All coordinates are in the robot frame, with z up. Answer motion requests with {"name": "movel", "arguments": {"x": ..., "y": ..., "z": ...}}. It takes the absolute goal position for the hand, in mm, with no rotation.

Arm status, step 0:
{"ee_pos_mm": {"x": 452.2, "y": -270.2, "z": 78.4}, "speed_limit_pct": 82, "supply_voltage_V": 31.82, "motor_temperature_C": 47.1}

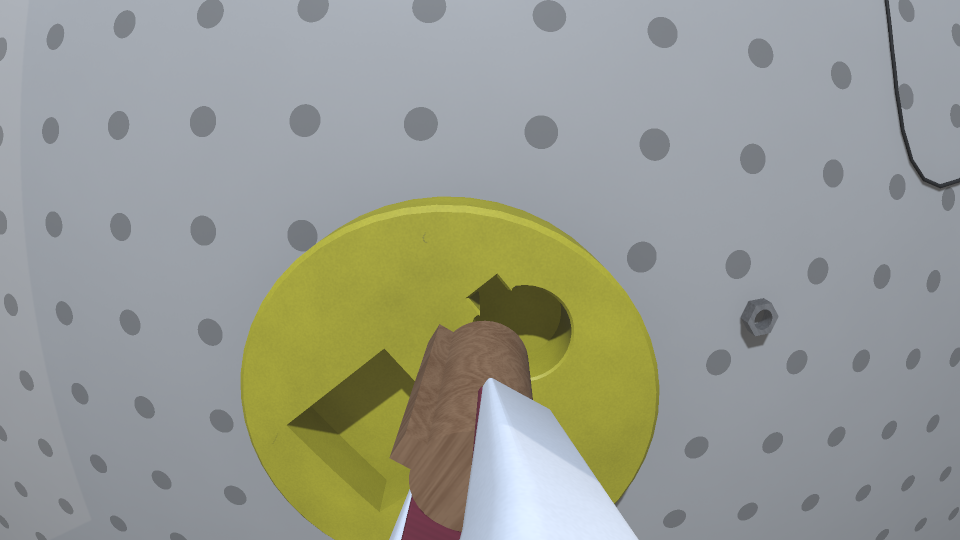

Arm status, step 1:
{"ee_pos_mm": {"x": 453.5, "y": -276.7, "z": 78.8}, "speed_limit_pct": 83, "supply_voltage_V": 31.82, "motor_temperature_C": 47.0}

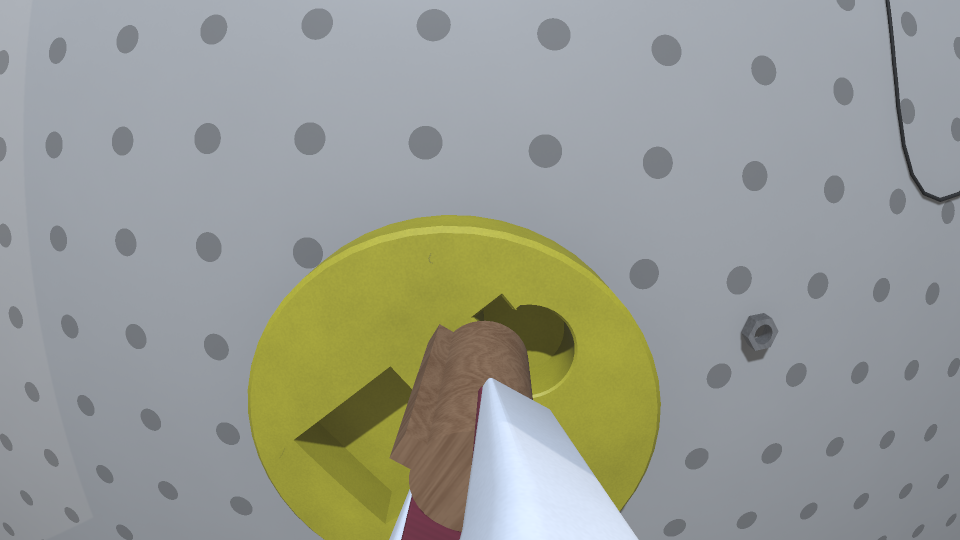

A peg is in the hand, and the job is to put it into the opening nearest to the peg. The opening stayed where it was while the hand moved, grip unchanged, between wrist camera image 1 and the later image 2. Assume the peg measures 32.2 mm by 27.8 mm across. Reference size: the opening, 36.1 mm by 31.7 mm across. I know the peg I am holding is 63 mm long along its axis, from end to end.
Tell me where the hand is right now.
{"x": 453.5, "y": -276.7, "z": 78.8}
